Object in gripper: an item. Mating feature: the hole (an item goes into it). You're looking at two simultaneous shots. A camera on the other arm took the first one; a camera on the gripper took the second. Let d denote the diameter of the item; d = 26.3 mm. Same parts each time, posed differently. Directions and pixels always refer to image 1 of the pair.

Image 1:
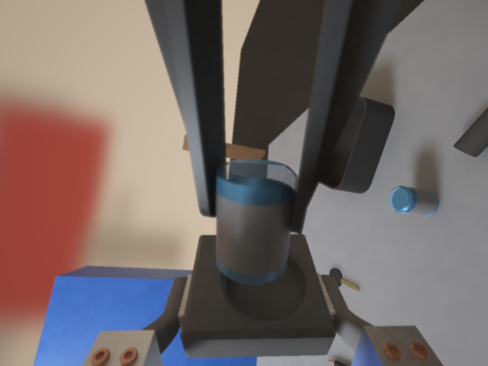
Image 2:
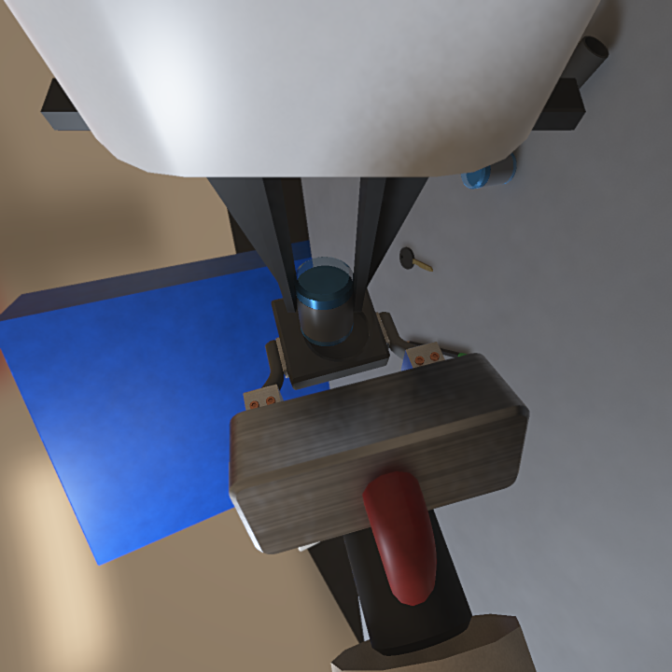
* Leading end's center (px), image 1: x=251, y=263

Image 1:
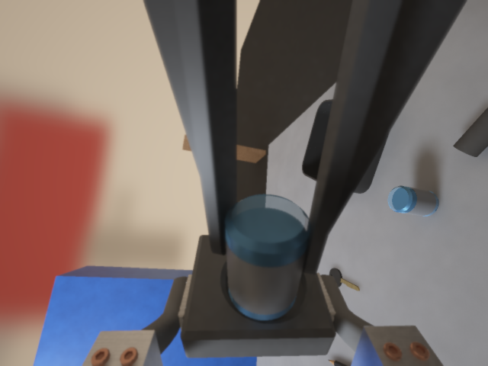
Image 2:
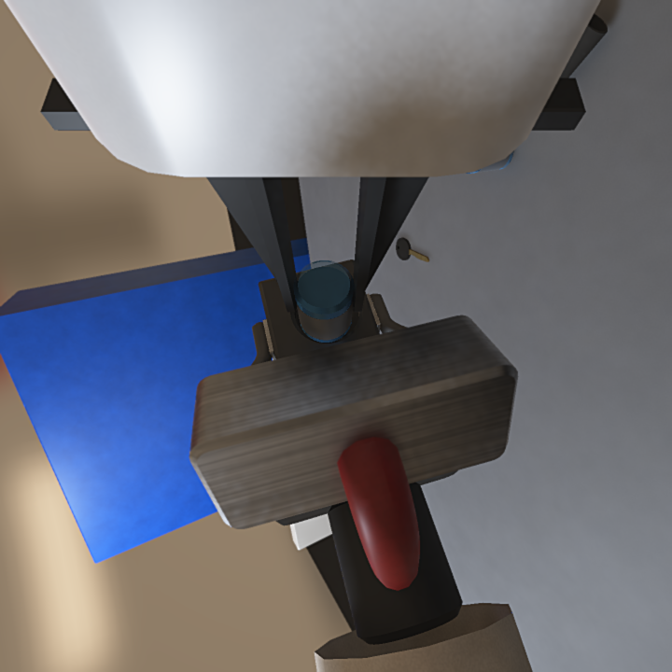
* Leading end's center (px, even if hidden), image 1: x=262, y=288
